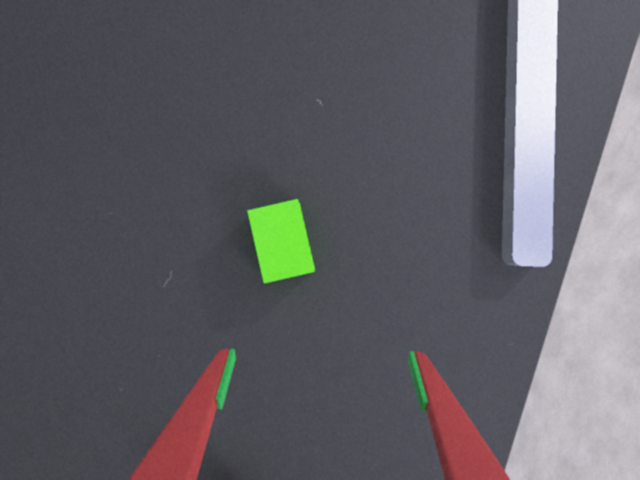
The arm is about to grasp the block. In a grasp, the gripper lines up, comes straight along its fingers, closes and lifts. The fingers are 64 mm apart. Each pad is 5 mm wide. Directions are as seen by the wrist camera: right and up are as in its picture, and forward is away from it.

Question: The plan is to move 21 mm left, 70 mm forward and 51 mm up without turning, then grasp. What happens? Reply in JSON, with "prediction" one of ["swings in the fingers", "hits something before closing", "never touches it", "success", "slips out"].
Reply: {"prediction": "success"}
